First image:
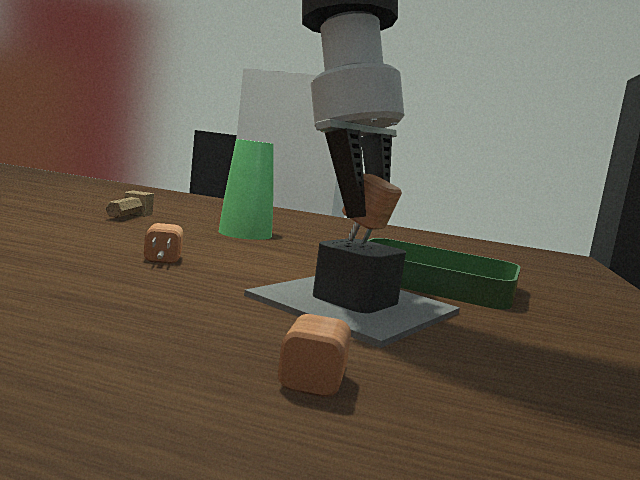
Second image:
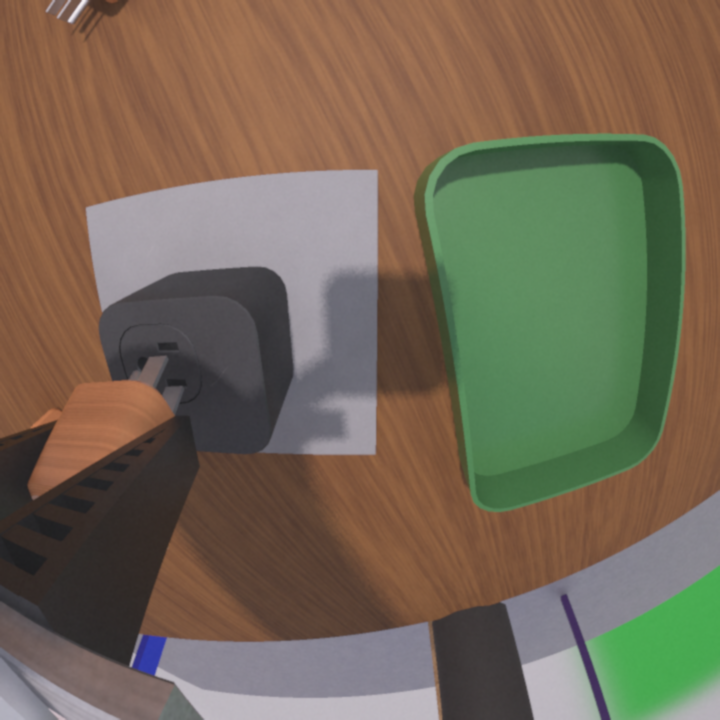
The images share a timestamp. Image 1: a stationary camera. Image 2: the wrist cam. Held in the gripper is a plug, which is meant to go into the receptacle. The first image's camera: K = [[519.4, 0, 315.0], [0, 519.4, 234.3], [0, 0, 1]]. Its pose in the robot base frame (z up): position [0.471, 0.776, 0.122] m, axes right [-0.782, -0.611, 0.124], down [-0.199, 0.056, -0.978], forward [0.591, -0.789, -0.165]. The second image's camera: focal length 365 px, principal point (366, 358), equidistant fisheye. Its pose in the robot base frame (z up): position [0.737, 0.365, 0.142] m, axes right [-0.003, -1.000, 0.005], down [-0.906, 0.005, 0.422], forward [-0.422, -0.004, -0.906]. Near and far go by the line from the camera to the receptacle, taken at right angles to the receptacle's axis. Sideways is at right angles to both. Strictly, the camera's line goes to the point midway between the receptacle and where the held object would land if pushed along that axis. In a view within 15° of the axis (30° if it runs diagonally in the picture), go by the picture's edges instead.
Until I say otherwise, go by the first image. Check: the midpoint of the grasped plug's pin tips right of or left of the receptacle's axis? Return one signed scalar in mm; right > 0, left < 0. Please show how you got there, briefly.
Tip at (354, 239), receptacle at (352, 245)
Gap along the axis ≈ 4.7 mm
Pushed straight in, it lands at (353, 245)
Its miss has a component of 1.1 px right
Scale that way ≈ 1.25 px/mm
Offset = 1.1 / 1.25 = 0.9 mm
=> +0.9
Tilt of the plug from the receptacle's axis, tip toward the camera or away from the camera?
away
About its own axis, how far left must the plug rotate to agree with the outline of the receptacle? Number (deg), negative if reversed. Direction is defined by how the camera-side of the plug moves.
+3
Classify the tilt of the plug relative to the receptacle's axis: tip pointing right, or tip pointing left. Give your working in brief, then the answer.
Tip at (354, 239)
50 mm back along its center line: (380, 183)
If it were straight, that would be at (362, 177)
The difference has a component of 17.9 px right
At about 1.29 px/mm, that's 17.9 / 1.29 = 13.9 mm
Its rear end leans asin(13.9 / 50) = 16° that way, so its tip points left
=> left
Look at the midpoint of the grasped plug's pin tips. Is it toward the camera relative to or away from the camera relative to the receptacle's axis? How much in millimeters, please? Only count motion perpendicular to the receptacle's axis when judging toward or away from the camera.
away, 0.5 mm
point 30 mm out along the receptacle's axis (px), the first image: (357, 208)
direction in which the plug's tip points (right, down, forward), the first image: [-0.38, 0.88, 0.30]
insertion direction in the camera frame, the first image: [-0.12, 0.98, 0.17]
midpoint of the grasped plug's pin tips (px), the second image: (154, 373)
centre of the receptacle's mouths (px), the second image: (158, 365)
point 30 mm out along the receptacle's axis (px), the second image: (107, 417)
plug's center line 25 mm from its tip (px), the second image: (125, 439)
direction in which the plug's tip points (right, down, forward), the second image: [-0.05, -0.67, 0.74]
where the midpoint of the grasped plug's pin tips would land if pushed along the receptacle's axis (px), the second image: (160, 367)
